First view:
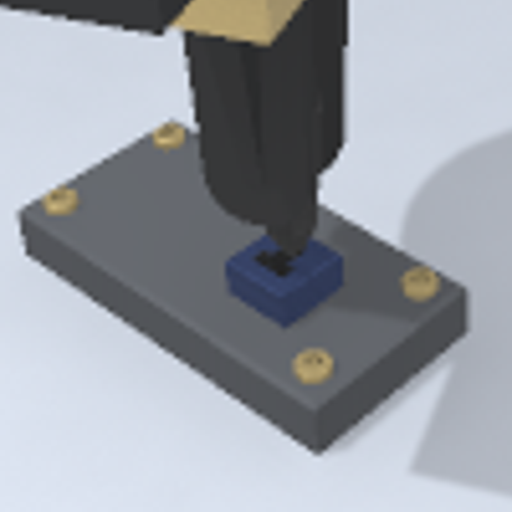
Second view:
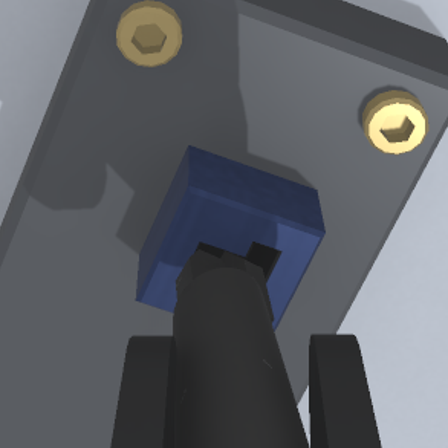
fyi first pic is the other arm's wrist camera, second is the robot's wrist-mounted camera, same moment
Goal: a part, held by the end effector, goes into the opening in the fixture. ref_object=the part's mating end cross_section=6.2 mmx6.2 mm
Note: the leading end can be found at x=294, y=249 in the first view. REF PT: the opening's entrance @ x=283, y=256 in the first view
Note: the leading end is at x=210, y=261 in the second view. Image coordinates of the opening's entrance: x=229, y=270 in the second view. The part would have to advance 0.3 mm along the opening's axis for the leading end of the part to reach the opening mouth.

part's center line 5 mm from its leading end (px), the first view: x=293, y=228
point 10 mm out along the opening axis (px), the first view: x=278, y=208
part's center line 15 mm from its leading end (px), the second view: x=228, y=378
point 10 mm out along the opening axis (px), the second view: x=233, y=351
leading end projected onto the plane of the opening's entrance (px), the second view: x=210, y=259
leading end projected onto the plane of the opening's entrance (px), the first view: x=294, y=251
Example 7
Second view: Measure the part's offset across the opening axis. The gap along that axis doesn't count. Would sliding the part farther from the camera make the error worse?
No
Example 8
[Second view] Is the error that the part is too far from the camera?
No
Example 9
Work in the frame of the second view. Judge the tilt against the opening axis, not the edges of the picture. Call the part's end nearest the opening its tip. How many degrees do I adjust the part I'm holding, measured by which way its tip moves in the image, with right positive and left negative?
4°
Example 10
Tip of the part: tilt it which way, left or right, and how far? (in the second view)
4° to the right
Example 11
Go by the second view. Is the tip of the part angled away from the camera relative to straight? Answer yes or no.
yes
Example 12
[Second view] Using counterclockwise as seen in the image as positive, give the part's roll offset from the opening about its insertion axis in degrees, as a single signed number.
-7
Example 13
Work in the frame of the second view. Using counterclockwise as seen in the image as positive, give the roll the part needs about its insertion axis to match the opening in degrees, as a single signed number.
7
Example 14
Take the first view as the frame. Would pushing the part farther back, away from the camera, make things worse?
Yes
